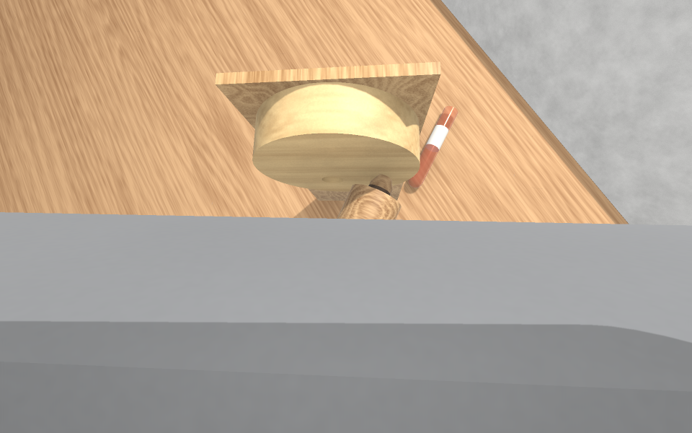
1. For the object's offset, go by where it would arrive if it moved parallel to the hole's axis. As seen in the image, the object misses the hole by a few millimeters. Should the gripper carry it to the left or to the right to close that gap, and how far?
To the left, 29.5 mm
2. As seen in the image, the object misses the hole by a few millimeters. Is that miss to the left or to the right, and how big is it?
To the right, 29.5 mm
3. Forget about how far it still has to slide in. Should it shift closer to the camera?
No
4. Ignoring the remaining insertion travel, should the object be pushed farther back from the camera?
Yes.
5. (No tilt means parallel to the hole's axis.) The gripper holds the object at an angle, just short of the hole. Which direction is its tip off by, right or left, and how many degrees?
Right, 23 degrees
